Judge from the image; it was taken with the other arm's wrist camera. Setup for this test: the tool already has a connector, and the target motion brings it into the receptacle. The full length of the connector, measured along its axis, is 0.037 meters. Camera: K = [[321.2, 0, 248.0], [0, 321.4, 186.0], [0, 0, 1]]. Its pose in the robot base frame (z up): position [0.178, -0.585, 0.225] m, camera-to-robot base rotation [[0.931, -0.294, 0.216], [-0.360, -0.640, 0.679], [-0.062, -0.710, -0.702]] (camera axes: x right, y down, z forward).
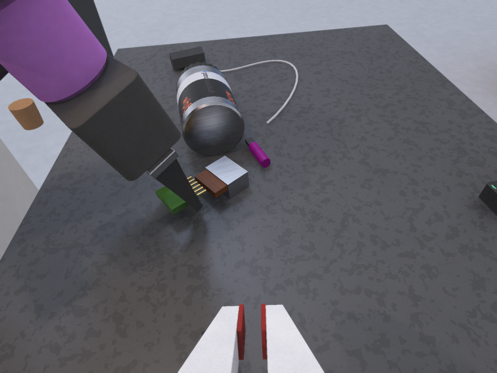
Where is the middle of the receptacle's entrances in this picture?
(204, 187)

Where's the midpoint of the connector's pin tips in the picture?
(198, 183)

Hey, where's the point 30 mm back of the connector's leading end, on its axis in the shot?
(170, 198)

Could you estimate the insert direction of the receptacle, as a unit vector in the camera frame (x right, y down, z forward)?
[0.74, -0.51, 0.45]

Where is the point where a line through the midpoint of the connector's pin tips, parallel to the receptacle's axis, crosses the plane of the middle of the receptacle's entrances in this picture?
(200, 182)

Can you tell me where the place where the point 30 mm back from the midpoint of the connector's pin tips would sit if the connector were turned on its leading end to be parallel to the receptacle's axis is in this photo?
(171, 200)

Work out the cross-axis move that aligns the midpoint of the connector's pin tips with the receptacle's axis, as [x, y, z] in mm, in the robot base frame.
[2.5, -6.4, -1.4]

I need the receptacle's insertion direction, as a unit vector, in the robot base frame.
[0.93, 0.36, 0.00]

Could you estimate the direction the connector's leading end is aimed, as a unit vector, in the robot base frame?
[0.95, 0.31, -0.02]

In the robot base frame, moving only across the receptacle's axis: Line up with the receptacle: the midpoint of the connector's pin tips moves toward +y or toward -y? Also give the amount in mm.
-y, 6 mm

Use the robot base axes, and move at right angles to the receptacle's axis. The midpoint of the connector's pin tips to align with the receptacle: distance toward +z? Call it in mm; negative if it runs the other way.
-1

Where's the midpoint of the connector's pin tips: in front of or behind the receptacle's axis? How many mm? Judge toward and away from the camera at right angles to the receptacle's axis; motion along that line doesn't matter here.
Hard to tell from this view: somewhere between 0 mm and 12 mm behind. A closer look or another angle would help.

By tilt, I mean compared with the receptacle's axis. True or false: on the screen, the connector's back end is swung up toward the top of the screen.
True

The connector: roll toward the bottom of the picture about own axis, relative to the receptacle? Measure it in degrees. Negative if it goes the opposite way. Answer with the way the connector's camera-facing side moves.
-2
